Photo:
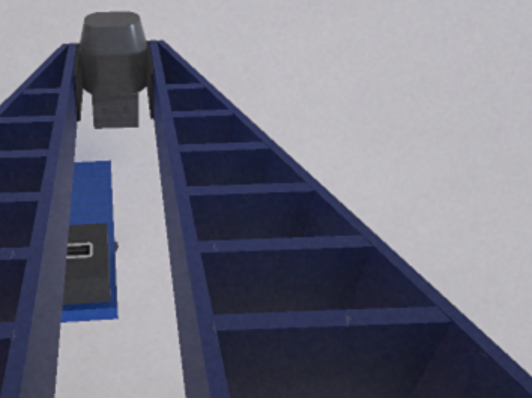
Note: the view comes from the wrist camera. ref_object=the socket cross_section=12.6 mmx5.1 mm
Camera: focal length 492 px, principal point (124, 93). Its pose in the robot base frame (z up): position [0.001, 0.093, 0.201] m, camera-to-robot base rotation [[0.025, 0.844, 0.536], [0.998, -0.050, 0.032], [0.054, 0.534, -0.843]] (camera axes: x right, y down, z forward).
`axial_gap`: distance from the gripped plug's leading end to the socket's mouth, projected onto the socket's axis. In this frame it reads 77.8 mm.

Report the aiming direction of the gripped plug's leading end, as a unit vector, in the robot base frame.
[1.00, 0.00, 0.00]
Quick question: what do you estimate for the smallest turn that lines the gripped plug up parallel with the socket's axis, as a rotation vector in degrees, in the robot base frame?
[0, 0, 0]
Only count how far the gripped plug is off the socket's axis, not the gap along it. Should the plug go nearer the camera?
No
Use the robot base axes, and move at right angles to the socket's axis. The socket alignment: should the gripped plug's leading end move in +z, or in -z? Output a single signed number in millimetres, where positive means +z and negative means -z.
-24.2
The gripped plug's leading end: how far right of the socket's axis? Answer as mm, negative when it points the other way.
16.8
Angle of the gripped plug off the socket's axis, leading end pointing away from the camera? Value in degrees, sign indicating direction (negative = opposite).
0.0
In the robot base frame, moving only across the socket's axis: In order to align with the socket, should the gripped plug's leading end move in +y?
no
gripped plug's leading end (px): (116, 123)
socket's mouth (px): (74, 250)
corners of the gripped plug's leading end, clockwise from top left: (94, 119), (138, 118), (139, 128), (93, 129)
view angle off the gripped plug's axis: 54.0°
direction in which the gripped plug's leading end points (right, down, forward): [0.03, 0.84, 0.54]
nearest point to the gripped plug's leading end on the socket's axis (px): (53, 80)
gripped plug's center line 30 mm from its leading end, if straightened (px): (112, 19)
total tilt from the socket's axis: 0.0°
